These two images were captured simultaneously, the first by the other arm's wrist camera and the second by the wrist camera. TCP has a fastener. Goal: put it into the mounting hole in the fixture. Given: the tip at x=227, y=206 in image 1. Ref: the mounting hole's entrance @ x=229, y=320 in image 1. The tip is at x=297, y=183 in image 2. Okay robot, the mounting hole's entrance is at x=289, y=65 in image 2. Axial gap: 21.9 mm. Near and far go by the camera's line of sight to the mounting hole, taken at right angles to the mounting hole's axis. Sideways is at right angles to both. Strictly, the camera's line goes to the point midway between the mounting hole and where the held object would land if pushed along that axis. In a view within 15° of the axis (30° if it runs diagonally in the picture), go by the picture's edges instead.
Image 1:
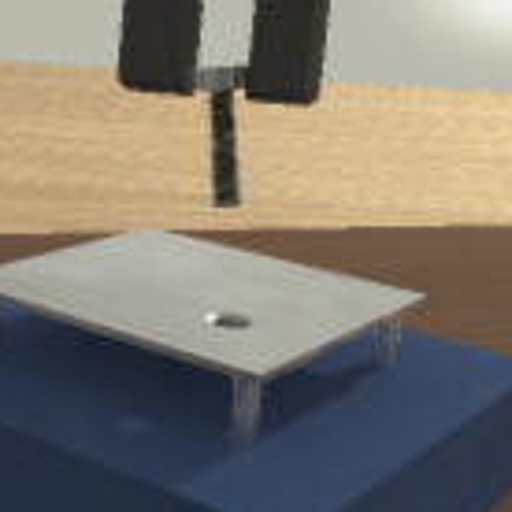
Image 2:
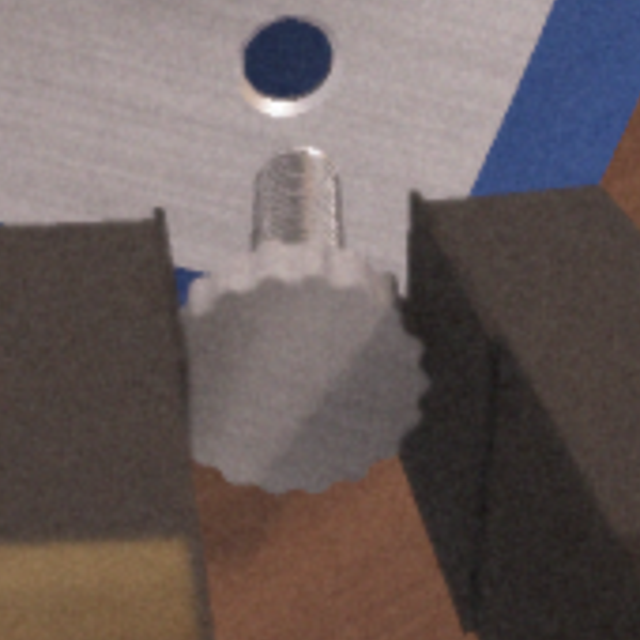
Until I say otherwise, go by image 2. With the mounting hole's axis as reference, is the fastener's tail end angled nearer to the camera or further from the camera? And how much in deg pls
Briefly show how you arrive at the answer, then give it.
Tip at x=297, y=183
20 mm back along its center line: x=295, y=332
If it were straight, that would be at x=349, y=352
The difference has a component of 33.0 px nearer to the camera
At about 13.62 px/mm, that's 33.0 / 13.62 = 2.4 mm
Its tail end leans asin(2.4 / 20) = 7° that way, so its tip points further from the camera
Answer: Nearer, 7°

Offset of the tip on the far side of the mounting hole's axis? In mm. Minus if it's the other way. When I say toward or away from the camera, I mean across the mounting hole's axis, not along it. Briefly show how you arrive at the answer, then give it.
Image 2: tip at x=297, y=183, mounting hole at x=289, y=65
Image 1: tip at x=227, y=206, mounting hole at x=229, y=320
Let g be the gap along the axis, d the offset away from image 2's camera, and s the offset to the right in image 2
s ≈ -2.2 mm
In image 2 it looks 7.8 mm out along the axis: 0.46 g + 0.89 d + 0.02 s = 7.8
In image 1 it looks 21.6 mm out along the axis: 0.95 g - 0.31 d + 0.03 s = 21.6
Solving: g = 22.0 mm, d = -2.5 mm
Answer: -2.5

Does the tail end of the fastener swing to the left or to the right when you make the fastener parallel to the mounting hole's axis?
Right
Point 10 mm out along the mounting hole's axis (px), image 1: x=234, y=270
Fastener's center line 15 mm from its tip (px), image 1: x=222, y=126
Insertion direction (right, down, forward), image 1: [-0.05, 0.96, 0.27]
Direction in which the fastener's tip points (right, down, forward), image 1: [0.07, 0.99, 0.14]
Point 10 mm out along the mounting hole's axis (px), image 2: x=309, y=122
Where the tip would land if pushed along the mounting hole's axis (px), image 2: x=255, y=48
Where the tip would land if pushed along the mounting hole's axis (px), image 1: x=218, y=315
